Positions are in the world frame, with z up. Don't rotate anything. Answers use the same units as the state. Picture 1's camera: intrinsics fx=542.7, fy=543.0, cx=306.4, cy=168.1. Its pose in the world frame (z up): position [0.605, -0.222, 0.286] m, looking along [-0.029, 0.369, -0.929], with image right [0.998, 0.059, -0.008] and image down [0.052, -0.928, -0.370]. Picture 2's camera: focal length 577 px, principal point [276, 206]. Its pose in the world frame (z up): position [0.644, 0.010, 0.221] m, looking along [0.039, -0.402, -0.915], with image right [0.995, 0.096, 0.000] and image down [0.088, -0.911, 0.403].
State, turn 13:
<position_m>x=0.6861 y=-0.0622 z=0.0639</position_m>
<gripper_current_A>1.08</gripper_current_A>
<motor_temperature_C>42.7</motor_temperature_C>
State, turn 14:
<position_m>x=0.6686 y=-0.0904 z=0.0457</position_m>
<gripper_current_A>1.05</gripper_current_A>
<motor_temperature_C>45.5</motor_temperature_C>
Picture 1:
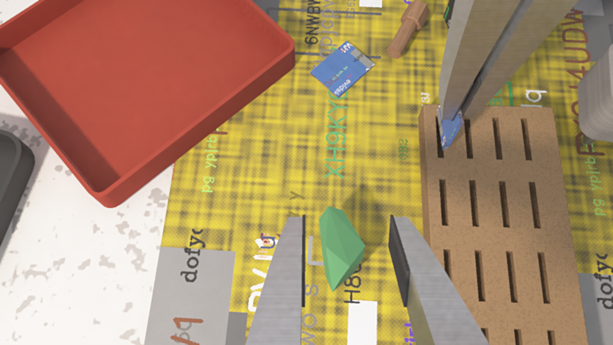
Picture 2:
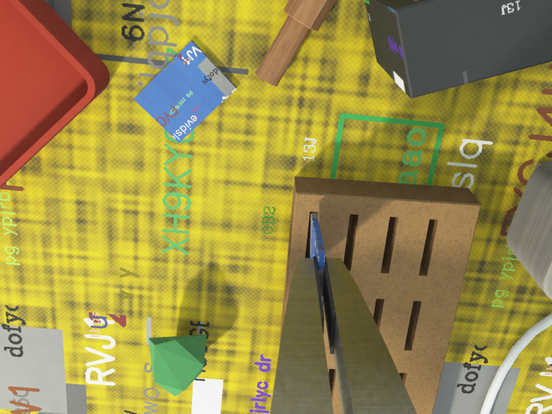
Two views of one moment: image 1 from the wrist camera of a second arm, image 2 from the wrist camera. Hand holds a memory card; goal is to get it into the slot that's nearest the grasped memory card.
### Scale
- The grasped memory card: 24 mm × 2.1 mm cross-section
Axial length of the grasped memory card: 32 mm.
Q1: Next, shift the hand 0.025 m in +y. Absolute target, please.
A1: x=0.6686 y=-0.0654 z=0.0457
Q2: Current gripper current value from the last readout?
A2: 1.05 A
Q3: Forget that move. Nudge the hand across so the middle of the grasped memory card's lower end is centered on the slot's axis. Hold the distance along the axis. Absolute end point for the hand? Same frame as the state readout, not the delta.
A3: x=0.6684 y=-0.0923 z=0.0457
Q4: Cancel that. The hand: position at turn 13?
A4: x=0.6861 y=-0.0622 z=0.0639
